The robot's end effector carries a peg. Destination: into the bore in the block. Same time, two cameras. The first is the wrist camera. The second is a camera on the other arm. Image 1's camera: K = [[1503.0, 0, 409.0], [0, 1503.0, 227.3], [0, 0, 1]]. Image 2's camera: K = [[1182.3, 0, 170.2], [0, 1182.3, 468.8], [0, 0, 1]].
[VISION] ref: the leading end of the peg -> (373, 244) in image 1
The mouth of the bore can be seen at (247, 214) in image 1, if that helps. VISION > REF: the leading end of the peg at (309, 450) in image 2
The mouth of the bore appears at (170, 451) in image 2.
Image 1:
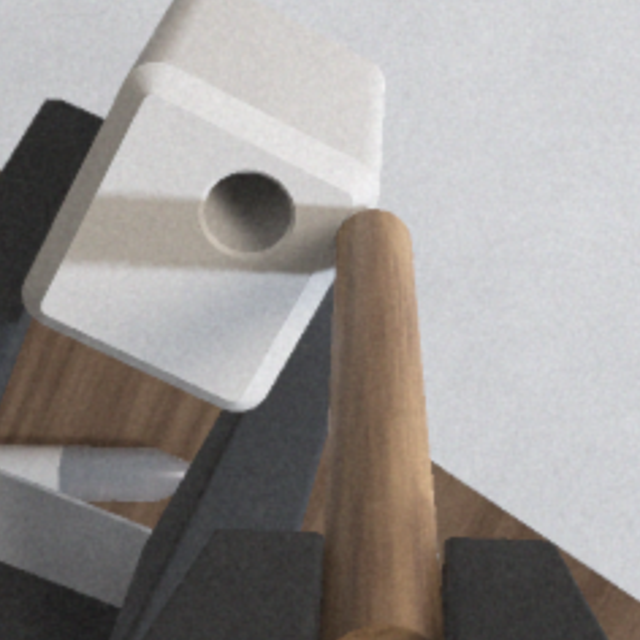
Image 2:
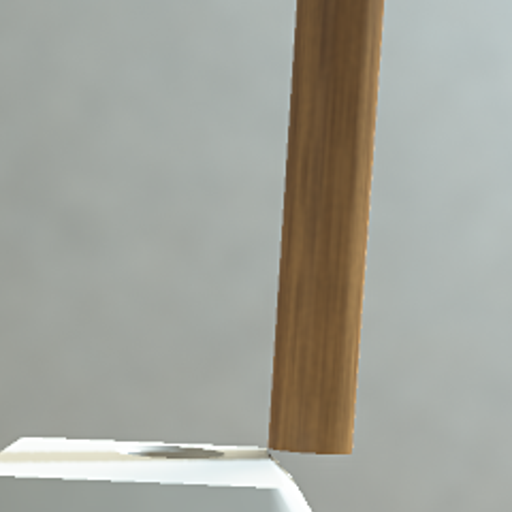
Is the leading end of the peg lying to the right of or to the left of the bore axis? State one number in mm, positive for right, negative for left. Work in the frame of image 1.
12.4
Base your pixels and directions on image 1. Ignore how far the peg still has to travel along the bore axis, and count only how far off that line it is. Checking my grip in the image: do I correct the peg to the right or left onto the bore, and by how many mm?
Left, 12.4 mm
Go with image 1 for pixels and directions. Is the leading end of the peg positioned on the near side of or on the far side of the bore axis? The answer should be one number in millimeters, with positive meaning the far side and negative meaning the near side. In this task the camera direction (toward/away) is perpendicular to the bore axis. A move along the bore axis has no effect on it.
0.9
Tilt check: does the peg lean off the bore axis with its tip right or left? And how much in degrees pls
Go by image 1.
Left, 1.5°
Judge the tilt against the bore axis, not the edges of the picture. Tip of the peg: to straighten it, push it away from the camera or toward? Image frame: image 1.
Toward
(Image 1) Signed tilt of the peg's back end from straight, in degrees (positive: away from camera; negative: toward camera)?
-1.7°
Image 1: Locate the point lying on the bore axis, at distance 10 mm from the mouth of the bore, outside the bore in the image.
(235, 256)
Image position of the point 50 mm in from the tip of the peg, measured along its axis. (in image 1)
(379, 528)
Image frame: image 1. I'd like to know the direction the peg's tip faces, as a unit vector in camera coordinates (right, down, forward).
[-0.03, -0.36, 0.93]
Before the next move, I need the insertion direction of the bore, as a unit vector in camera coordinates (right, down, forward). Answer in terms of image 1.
[0.00, -0.38, 0.92]
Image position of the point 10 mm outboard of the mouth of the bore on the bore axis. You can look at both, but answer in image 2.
(175, 332)
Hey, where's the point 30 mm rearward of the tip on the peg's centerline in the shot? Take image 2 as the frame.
(333, 97)
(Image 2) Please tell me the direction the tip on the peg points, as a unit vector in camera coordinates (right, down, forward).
[-0.06, 0.99, 0.09]
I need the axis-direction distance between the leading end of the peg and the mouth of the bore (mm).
0.3 mm
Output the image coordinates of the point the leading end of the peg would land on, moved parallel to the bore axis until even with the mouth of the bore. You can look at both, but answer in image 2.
(309, 453)
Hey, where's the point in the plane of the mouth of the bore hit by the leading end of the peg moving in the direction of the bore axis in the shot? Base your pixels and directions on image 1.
(373, 243)
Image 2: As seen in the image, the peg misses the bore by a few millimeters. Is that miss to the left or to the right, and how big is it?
To the right, 11.9 mm
